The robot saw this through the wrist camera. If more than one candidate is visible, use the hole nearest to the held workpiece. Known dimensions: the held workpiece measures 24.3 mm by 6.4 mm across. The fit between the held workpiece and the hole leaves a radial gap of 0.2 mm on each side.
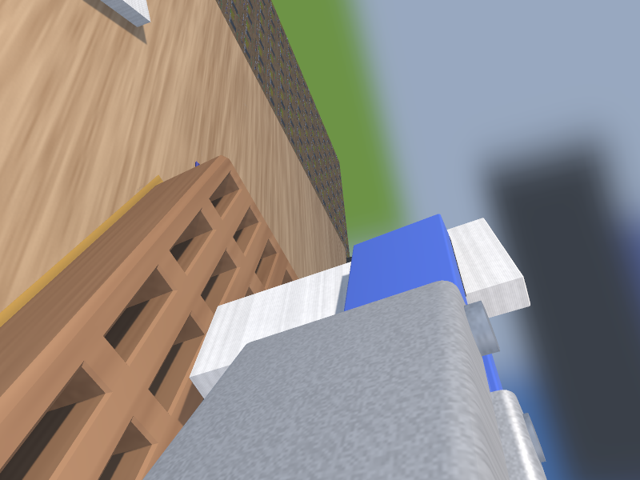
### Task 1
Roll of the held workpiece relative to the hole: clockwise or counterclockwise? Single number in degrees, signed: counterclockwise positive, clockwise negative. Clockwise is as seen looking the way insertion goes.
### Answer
0
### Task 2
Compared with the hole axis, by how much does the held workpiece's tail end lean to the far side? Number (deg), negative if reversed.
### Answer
+5
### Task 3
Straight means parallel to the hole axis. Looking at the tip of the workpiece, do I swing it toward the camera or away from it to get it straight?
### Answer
Away
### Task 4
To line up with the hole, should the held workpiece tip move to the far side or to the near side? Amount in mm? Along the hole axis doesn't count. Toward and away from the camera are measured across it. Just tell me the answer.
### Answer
0.0 mm
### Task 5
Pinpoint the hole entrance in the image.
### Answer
(182, 358)
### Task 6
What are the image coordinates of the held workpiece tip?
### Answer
(211, 348)
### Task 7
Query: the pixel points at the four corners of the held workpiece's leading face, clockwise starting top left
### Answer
(217, 306), (229, 325), (203, 399), (188, 377)
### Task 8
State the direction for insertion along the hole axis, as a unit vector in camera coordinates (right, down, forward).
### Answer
[-0.90, 0.34, 0.28]
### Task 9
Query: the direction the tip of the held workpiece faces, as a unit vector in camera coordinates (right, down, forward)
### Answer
[-0.92, 0.32, 0.20]
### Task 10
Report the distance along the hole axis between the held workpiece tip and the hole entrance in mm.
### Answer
8.0 mm
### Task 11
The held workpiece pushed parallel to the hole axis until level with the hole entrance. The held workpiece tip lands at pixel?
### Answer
(182, 358)
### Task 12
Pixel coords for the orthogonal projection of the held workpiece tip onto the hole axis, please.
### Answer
(211, 348)
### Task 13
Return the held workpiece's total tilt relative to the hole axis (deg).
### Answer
5
